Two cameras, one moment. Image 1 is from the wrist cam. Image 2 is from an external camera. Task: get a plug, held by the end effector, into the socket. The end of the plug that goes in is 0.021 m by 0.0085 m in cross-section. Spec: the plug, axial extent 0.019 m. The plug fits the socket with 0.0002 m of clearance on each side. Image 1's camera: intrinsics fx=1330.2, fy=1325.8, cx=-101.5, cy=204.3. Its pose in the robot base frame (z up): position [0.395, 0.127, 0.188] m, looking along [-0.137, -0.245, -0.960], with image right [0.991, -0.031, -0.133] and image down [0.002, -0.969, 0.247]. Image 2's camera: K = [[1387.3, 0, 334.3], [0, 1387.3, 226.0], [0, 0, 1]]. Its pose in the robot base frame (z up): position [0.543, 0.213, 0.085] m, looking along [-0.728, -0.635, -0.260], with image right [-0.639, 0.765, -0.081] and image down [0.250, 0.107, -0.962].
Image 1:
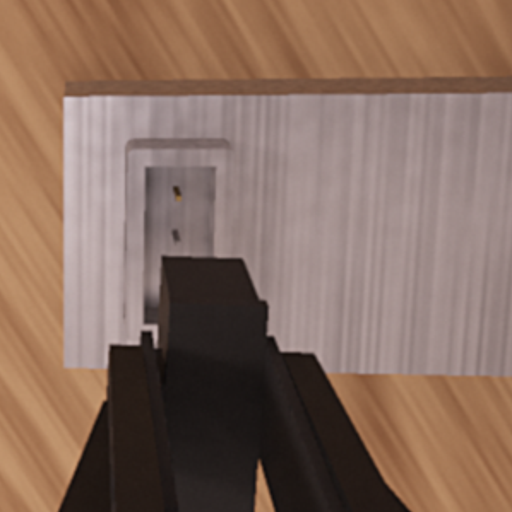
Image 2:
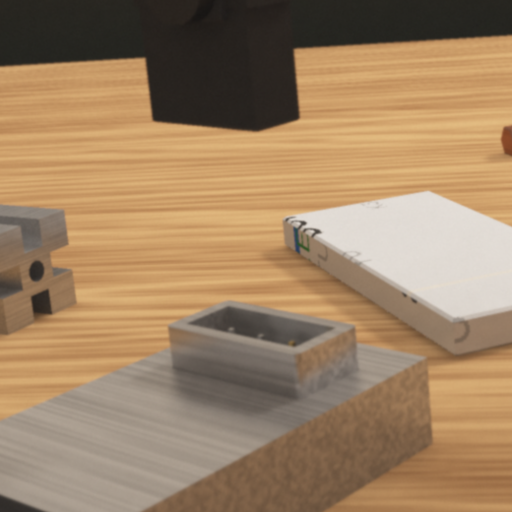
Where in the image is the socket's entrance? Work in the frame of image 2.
(259, 325)
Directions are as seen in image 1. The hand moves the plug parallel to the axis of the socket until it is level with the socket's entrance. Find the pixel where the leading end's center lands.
(177, 268)
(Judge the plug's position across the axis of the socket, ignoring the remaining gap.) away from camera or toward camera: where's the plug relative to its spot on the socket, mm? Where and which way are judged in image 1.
away from camera, 3 mm
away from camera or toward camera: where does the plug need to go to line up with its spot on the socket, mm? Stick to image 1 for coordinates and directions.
toward camera, 3 mm
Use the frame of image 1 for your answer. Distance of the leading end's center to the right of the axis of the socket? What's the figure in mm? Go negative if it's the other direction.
-1
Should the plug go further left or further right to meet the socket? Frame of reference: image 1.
right
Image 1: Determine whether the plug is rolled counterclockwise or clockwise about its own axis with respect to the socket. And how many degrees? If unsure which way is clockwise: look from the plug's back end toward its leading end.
1.6° clockwise
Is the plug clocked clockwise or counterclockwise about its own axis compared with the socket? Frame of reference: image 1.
clockwise
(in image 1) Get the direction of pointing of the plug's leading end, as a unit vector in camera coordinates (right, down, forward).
[0.13, -0.25, 0.96]
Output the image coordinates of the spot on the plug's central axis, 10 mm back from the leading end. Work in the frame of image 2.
(217, 50)
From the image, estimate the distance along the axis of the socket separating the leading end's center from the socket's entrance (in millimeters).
30
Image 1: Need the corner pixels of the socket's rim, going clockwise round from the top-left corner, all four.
(144, 166), (216, 166), (211, 325), (142, 324)
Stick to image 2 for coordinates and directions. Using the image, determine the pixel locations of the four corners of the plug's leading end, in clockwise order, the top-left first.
(152, 122), (196, 111), (300, 120), (257, 132)
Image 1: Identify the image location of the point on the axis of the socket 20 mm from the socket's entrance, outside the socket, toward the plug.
(190, 295)
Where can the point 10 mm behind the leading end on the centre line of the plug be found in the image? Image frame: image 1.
(204, 383)
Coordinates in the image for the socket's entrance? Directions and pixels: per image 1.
(178, 246)
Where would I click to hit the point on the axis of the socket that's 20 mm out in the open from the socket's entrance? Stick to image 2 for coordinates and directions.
(246, 191)
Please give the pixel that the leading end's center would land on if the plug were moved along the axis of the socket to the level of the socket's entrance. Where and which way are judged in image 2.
(245, 322)
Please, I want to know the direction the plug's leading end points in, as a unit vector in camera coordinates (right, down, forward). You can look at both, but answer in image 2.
[0.08, 0.96, 0.26]
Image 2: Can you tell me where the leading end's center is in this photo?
(224, 121)
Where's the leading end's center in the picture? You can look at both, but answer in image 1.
(196, 349)
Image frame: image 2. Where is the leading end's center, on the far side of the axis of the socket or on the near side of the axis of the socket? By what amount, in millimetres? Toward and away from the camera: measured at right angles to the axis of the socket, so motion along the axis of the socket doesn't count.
2 mm to the far side
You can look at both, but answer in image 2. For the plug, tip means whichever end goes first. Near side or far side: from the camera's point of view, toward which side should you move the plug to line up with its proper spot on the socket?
Near side
